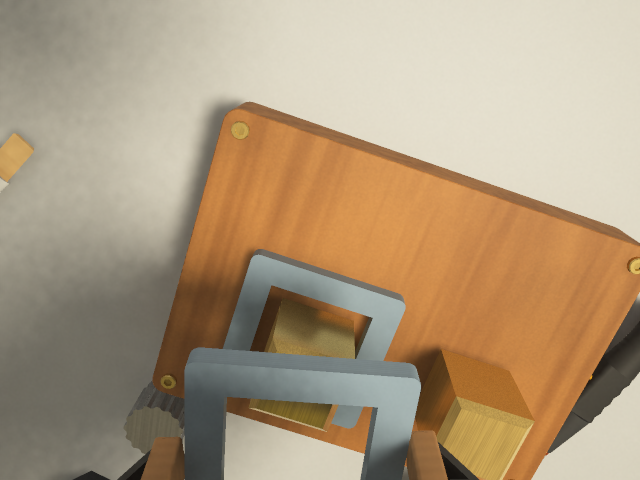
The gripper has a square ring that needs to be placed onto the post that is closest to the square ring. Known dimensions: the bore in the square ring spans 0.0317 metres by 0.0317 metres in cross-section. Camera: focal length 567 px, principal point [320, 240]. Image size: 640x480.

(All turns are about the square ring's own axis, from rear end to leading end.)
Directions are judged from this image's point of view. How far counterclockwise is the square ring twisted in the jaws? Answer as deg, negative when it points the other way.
-7
